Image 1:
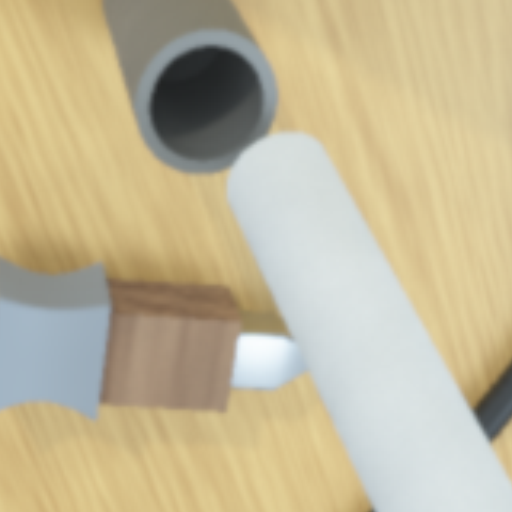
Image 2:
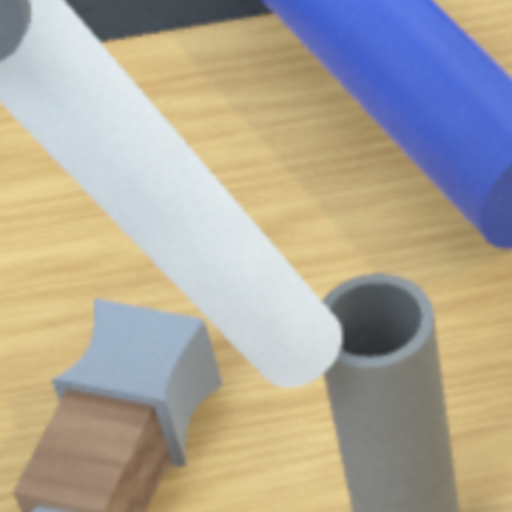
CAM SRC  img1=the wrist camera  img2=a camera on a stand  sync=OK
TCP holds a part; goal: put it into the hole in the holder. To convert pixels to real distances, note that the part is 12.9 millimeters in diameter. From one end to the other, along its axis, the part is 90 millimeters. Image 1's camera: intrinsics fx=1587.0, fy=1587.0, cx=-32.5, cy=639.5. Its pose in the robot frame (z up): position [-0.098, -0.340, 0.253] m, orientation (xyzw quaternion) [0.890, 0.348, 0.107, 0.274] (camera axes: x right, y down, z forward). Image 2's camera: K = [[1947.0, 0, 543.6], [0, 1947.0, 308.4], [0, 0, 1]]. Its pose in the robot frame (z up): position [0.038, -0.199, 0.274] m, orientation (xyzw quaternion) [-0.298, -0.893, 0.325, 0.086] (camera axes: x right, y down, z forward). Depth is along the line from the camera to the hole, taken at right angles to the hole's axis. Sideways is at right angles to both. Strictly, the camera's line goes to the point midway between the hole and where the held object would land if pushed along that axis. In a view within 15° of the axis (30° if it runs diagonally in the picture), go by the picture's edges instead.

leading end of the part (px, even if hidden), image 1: [273, 171]
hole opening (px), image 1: [206, 104]
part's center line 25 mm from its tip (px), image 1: [338, 297]
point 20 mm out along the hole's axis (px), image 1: [228, 155]
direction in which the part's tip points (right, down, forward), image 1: [-0.17, -0.76, 0.63]
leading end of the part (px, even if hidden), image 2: [304, 352]
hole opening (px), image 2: [373, 319]
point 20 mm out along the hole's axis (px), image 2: [357, 227]
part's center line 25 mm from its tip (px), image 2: [221, 260]
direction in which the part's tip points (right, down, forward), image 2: [0.34, 0.50, 0.80]
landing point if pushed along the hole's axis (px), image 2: [306, 359]
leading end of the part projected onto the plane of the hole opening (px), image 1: [271, 166]

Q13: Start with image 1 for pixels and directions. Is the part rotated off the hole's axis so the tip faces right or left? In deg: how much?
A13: 0.9 degrees left

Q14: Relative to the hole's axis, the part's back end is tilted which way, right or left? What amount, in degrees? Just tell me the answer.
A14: 0.9 degrees right

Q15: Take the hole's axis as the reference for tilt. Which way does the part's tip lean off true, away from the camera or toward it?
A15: Toward

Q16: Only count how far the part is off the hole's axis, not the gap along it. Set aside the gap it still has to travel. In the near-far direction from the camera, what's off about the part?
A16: It's too far from the camera.

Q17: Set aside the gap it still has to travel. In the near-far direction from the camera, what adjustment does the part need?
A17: Move it nearer the camera.

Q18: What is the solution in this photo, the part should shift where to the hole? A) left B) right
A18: A

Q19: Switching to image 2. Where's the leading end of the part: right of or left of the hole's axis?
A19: left
